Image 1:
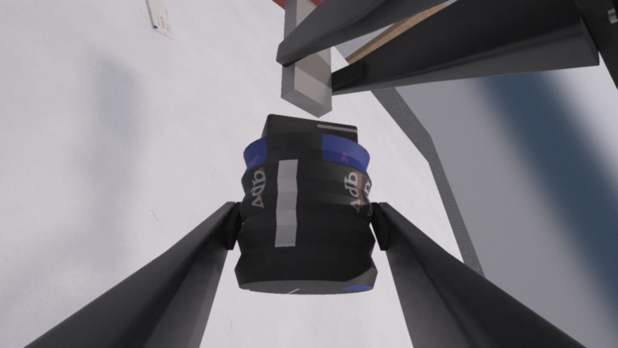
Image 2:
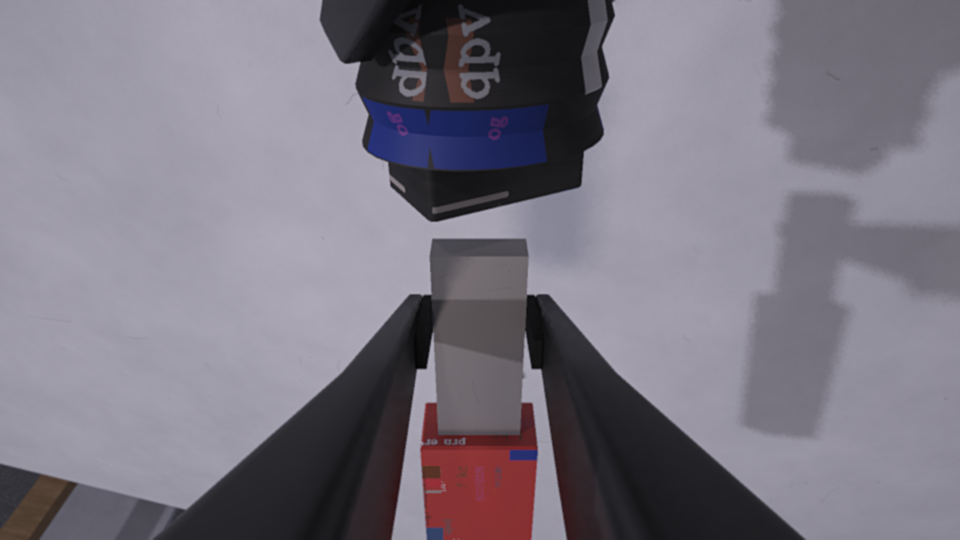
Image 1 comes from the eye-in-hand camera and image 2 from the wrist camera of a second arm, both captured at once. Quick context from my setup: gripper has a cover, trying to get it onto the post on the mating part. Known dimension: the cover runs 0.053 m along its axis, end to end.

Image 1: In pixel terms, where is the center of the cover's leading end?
[307, 133]
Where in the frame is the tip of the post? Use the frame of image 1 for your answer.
[307, 104]
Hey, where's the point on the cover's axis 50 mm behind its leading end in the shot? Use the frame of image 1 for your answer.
[306, 279]
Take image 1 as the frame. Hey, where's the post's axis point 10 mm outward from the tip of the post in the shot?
[306, 127]
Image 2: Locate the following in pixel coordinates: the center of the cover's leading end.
[485, 186]
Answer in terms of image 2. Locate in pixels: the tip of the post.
[479, 247]
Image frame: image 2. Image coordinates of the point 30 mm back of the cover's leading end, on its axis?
[483, 10]
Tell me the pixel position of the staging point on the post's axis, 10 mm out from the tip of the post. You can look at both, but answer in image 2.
[479, 200]
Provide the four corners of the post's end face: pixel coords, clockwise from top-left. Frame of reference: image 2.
[432, 238], [526, 238], [528, 256], [429, 256]
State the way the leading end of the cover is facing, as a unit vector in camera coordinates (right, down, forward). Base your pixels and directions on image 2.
[0.02, 0.86, 0.51]
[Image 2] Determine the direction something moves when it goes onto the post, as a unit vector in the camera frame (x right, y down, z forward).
[0.00, 0.86, 0.51]
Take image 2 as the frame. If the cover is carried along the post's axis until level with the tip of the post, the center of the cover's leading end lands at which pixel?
[485, 251]
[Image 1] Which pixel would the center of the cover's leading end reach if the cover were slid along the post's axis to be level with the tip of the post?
[307, 101]
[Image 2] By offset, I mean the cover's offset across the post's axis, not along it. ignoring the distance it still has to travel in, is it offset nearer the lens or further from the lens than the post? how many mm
nearer the lens, 1.6 mm
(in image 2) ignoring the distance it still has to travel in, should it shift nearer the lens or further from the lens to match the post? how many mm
further from the lens, 1.6 mm
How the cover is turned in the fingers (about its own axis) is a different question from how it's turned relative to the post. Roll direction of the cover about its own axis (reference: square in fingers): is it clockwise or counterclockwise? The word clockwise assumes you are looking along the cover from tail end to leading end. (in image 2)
clockwise
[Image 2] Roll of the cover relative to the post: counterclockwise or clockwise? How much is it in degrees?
counterclockwise, 29 deg
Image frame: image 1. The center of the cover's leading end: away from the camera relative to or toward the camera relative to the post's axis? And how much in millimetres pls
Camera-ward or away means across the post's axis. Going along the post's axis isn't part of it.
toward, 2.0 mm
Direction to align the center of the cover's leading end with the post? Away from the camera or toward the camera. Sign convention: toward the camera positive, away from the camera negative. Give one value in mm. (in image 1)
-2.0
